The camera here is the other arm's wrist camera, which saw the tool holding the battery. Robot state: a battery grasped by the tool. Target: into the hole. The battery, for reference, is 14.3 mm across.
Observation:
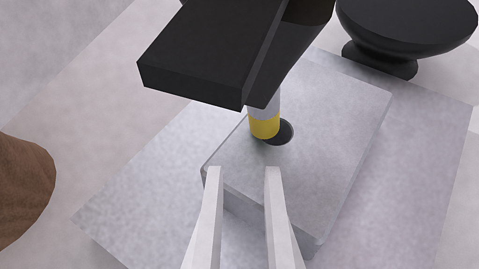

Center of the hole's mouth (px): [275, 130]
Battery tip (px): [264, 126]
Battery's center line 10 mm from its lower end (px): [263, 115]
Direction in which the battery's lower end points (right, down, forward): [0.11, 0.50, 0.86]
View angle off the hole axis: 38 degrees
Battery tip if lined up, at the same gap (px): [275, 129]
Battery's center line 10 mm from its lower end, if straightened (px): [266, 112]
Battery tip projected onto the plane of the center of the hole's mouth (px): [264, 128]
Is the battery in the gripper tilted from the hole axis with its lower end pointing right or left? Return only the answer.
Right
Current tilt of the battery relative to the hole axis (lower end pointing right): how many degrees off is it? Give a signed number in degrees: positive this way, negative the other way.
5
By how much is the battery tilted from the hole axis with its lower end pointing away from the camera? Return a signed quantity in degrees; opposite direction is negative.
8
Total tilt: 9 degrees
